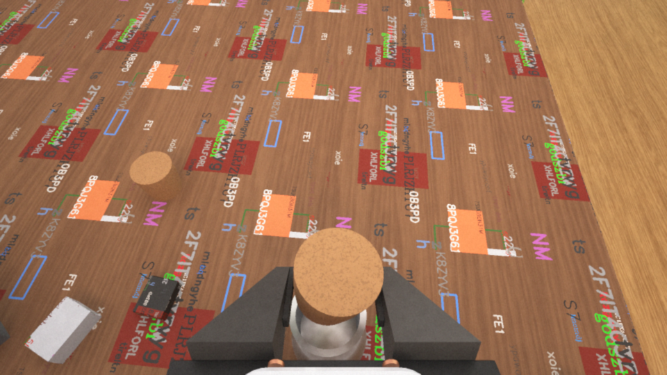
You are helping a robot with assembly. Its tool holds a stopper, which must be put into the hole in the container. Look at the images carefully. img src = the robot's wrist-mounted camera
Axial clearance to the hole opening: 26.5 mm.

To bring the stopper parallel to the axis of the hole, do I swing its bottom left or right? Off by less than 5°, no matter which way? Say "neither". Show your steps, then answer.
Bottom at (327, 292)
30 mm back along its center line: (338, 270)
If it were straight, that would be at (325, 269)
The difference has a component of 12.8 px right
At about 2.63 px/mm, that's 12.8 / 2.63 = 4.9 mm
Its tail end leans asin(4.9 / 30) = 9° that way, so its bottom points left
=> Right
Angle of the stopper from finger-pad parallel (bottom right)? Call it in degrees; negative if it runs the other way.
-9
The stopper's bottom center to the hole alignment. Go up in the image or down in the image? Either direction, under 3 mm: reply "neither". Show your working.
Bottom at (327, 292), hole at (327, 314)
Gap along the axis ≈ 26.5 mm
Pushed straight in, it lands at (327, 306)
Its miss has a component of 7.6 px up in the image
Scale that way ≈ 2.01 px/mm
Offset = 7.6 / 2.01 = 3.8 mm
=> Down
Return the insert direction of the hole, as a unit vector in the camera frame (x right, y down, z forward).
[0.00, 0.53, 0.85]
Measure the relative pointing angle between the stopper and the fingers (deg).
63
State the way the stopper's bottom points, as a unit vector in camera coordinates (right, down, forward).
[-0.16, 0.52, 0.84]
